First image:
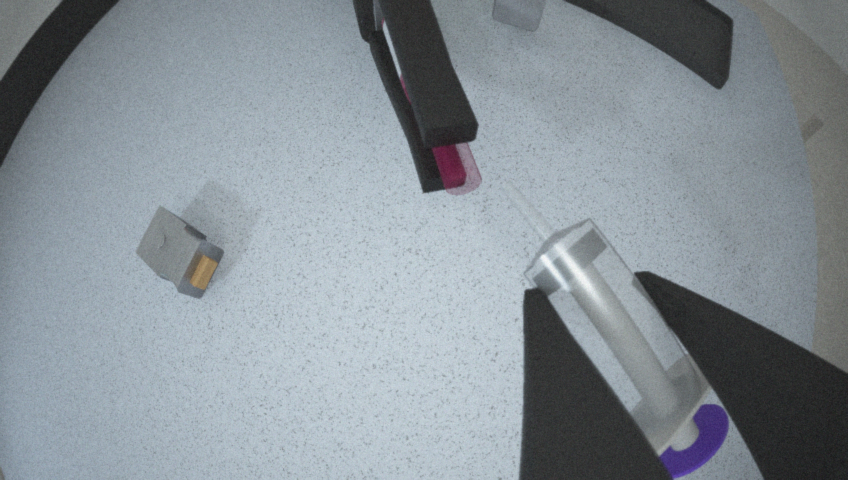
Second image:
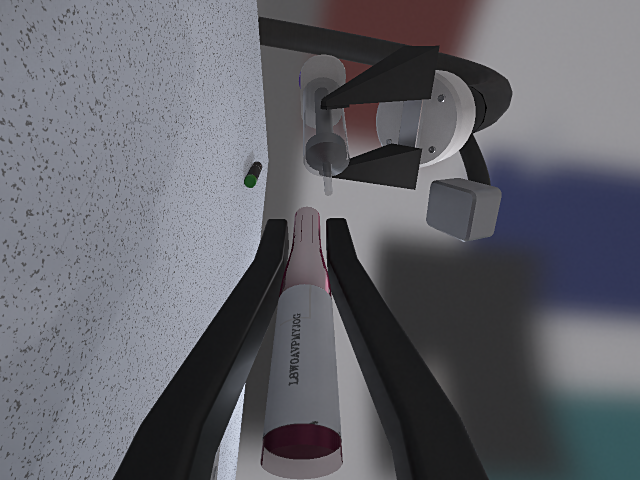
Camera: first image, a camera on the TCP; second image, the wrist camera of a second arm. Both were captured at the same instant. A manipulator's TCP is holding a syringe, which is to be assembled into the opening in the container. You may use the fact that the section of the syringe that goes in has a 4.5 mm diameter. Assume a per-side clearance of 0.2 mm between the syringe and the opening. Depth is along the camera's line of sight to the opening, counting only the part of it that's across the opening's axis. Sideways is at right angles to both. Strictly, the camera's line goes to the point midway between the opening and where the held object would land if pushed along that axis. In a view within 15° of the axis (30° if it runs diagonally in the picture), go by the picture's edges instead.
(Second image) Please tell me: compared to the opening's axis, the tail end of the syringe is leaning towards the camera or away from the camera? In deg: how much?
towards, 21°

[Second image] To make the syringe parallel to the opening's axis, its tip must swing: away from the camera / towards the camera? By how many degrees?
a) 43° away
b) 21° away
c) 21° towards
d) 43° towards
c

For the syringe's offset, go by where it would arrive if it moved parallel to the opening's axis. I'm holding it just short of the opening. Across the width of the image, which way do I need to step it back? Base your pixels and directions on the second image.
To the left.

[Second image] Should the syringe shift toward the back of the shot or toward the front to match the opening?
Toward the back

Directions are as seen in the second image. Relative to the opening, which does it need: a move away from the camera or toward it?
away
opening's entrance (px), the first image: (464, 185)
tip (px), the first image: (505, 184)
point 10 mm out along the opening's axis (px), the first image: (474, 214)
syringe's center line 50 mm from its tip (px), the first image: (619, 331)
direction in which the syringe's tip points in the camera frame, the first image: [-0.56, -0.77, 0.30]
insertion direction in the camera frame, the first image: [-0.22, -0.90, 0.37]
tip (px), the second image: (328, 193)
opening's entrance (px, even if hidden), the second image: (307, 217)
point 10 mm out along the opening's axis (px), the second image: (307, 206)
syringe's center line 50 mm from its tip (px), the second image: (324, 124)
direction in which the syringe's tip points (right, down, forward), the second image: [0.03, 0.83, -0.55]
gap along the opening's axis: 7.7 mm
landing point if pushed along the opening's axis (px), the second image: (329, 201)
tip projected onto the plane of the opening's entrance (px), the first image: (495, 162)

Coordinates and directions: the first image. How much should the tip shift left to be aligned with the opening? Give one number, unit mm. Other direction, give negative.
11.2

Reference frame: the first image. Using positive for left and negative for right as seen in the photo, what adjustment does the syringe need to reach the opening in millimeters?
+11.2 mm
